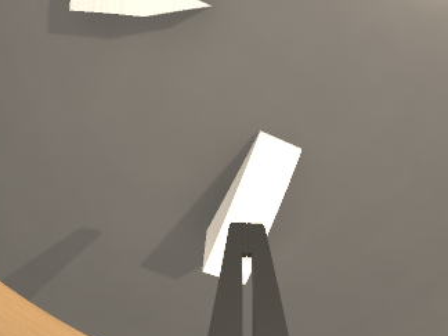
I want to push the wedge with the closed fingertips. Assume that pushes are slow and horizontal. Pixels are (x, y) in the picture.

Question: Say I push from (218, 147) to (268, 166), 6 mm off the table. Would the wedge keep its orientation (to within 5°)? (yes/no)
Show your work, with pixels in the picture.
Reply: In the picture, it goes mostly right.
The center of mass is at (243, 219). Projected to the push's height, it's at (243, 211).
The push's line passes above the center of mass.
Pushing right, above the center of mass, turns it clockwise.
Answer: no
